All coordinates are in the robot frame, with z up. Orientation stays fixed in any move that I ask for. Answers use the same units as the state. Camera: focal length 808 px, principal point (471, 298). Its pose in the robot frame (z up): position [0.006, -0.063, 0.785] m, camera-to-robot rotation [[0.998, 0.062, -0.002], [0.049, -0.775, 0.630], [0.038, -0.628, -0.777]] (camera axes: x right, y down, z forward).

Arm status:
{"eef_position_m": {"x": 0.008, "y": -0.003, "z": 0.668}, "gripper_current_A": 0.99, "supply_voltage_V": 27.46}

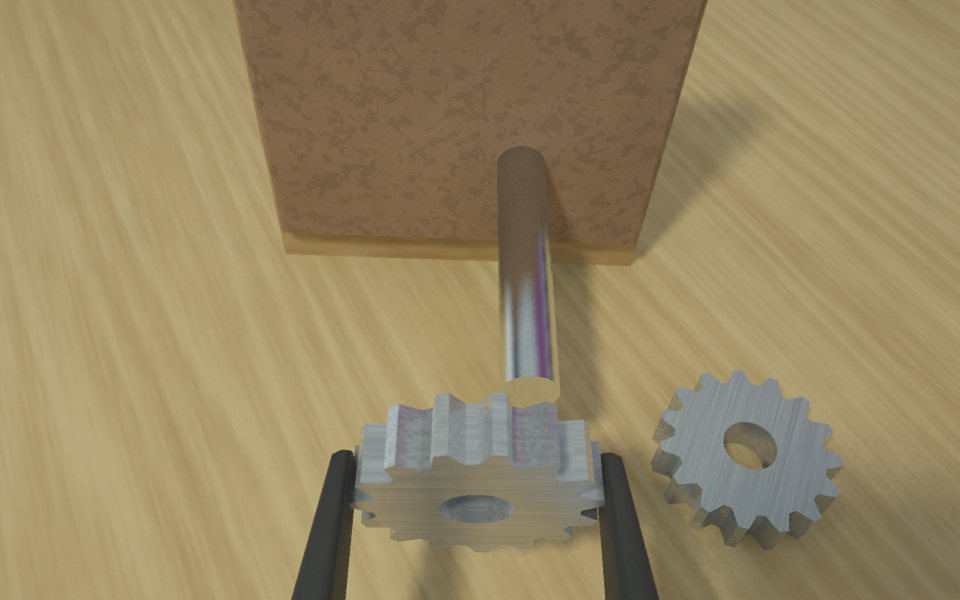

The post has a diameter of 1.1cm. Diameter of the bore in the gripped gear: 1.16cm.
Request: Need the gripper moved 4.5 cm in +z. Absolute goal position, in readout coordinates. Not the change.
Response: {"x": 0.008, "y": -0.003, "z": 0.713}
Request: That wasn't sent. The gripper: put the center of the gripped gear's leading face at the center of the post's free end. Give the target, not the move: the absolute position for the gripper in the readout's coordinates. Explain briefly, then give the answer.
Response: Now at {"x": 0.008, "y": -0.003, "z": 0.668}
Move by {"x": 0.009, "y": 0.017, "z": -0.007}
x: 0.008 + 0.009 = 0.017
y: -0.003 + 0.017 = 0.014
z: 0.668 - 0.007 = 0.661
Final answer: {"x": 0.017, "y": 0.014, "z": 0.661}
